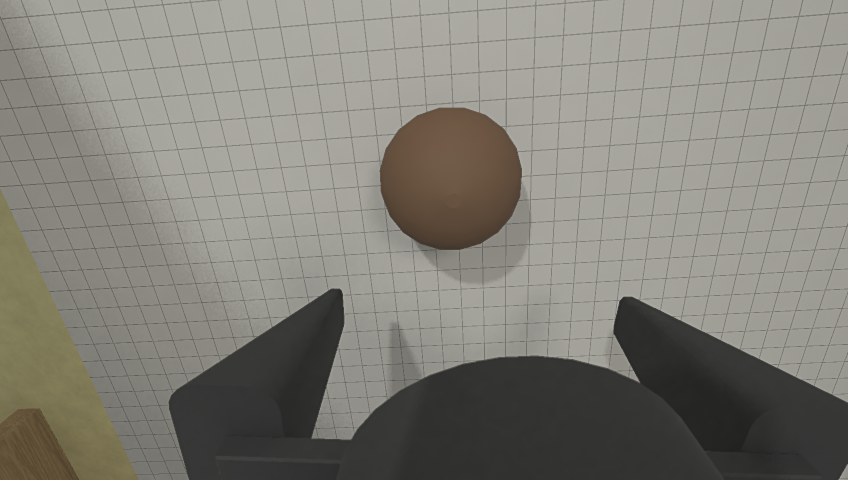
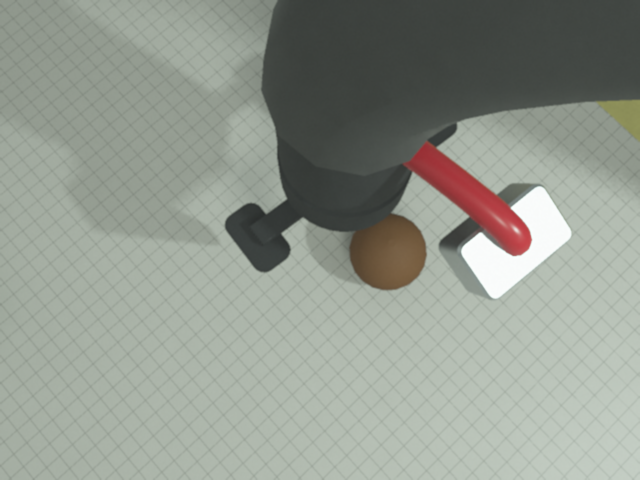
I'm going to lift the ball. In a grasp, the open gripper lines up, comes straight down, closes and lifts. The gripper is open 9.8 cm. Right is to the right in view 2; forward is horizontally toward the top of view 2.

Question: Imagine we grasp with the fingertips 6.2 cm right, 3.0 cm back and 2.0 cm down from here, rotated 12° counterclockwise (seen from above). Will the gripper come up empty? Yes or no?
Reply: Yes
